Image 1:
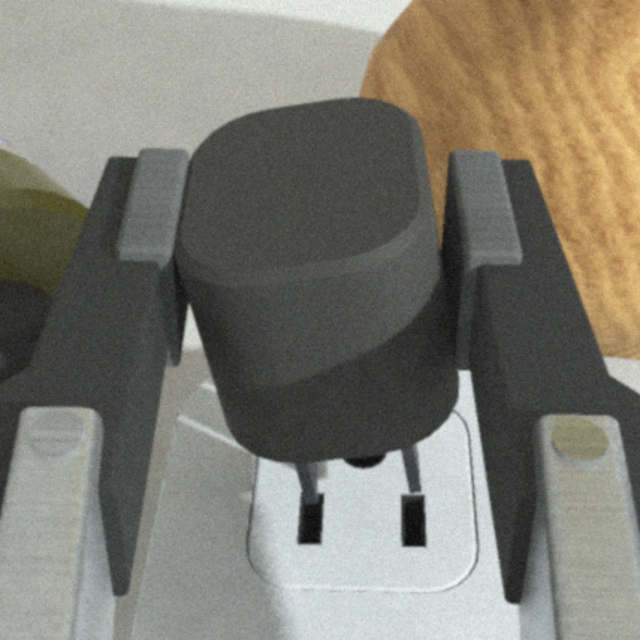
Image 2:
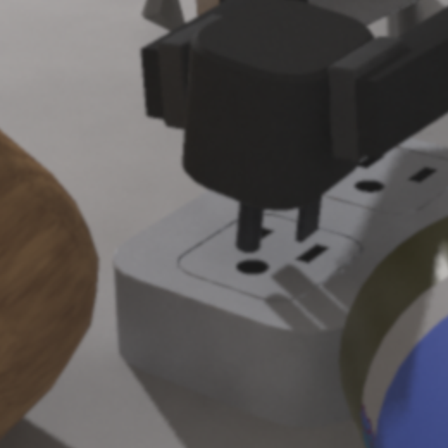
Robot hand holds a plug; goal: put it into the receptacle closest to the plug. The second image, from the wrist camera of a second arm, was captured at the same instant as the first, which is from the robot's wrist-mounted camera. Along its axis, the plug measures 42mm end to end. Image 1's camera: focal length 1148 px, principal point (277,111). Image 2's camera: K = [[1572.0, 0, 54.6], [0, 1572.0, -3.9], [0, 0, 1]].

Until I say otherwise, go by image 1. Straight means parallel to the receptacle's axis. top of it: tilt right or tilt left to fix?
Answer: right
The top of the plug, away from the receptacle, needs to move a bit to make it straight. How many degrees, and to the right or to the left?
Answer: 7° to the right
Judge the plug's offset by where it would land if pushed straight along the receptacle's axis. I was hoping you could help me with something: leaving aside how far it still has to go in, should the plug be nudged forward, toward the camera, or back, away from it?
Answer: forward
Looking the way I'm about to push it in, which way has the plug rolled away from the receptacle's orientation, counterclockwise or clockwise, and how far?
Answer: Counterclockwise, 3°.
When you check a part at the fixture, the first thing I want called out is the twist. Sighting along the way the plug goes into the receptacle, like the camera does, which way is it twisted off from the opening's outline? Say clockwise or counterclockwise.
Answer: counterclockwise
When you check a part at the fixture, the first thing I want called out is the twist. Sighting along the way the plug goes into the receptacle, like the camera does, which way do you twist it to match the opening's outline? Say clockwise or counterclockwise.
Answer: clockwise
